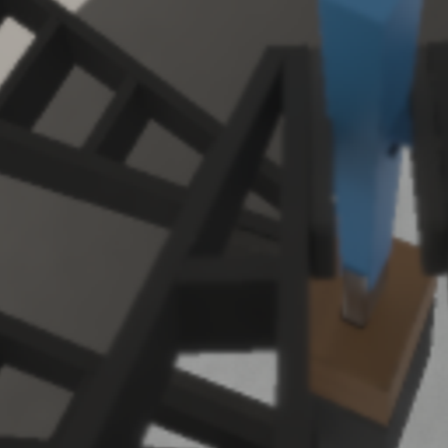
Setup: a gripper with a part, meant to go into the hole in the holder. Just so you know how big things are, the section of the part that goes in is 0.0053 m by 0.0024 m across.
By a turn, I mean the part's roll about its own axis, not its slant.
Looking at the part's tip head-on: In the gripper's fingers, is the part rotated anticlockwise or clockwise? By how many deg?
29 degrees anticlockwise
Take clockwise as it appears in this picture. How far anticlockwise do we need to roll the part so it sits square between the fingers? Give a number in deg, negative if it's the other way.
29
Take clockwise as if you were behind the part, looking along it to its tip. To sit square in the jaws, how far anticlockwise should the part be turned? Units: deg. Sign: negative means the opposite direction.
29
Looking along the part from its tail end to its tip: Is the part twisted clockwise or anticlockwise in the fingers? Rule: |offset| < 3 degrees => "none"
clockwise
